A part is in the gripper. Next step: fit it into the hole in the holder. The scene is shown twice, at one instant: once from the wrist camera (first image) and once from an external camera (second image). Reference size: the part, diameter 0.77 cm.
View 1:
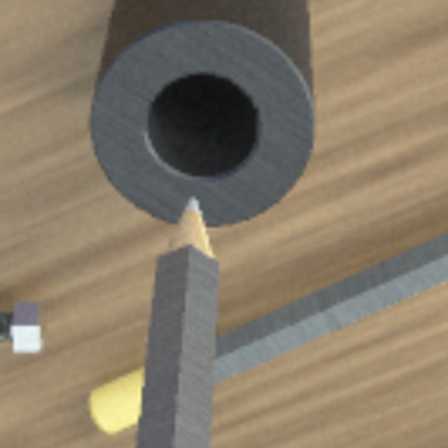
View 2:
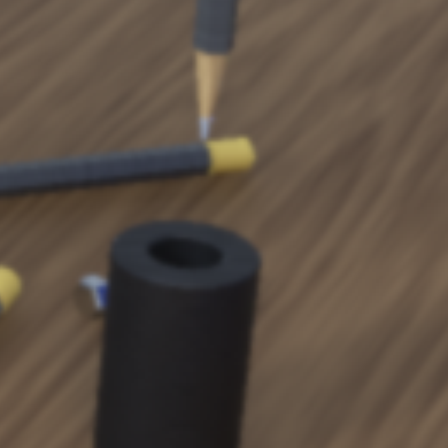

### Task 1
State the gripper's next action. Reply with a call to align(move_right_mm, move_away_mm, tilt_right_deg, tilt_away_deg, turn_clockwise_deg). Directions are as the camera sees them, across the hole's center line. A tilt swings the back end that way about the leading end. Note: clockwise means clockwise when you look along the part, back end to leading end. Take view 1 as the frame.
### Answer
align(0.5, 1.2, 0, 0, 0)
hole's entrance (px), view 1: (202, 127)
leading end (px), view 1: (192, 201)
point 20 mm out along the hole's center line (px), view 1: (197, 196)
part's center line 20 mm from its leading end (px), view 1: (185, 284)
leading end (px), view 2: (203, 138)
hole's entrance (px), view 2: (186, 251)
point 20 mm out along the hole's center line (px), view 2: (196, 155)
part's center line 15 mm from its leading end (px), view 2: (211, 63)
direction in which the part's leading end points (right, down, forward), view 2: [-0.07, 0.86, 0.51]
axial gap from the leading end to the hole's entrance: 23.8 mm
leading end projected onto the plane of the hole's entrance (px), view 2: (191, 253)
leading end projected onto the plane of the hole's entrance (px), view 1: (199, 118)

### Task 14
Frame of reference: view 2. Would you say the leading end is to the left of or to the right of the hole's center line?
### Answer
right

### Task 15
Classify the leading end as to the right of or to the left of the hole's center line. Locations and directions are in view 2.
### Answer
right
